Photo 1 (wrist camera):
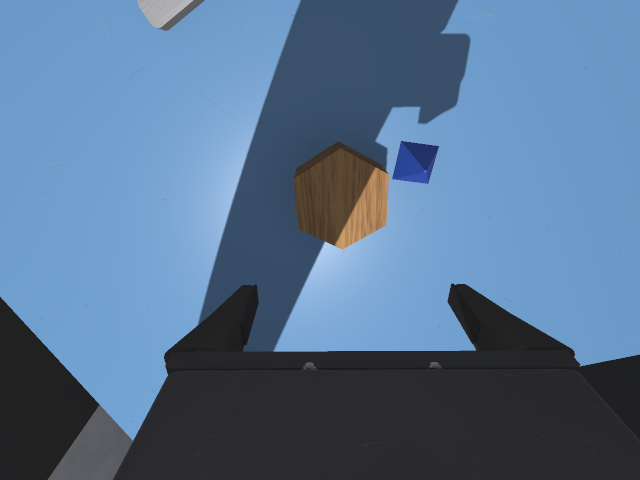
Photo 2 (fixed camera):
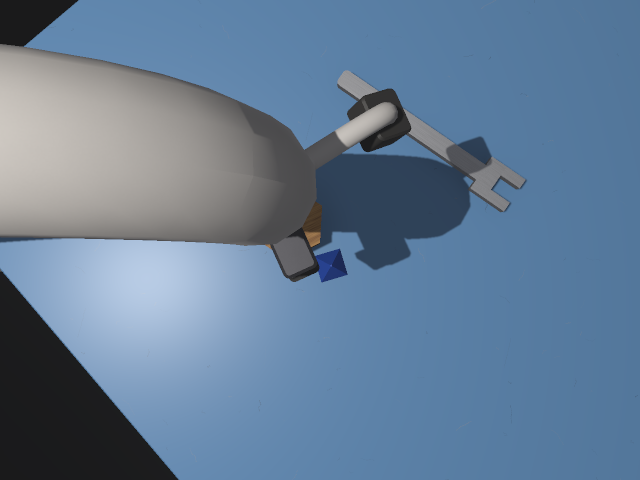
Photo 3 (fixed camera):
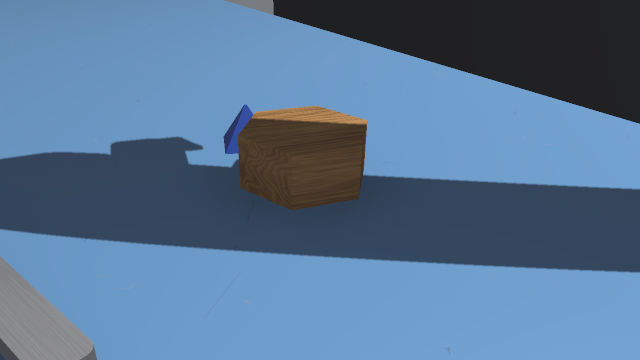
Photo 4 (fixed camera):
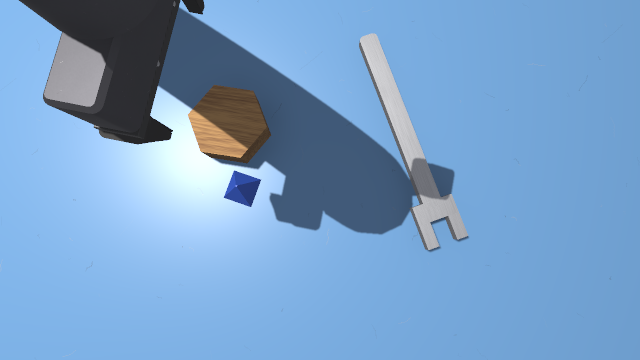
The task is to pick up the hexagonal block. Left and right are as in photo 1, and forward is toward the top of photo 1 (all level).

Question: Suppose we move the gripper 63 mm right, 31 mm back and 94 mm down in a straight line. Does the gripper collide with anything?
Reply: No
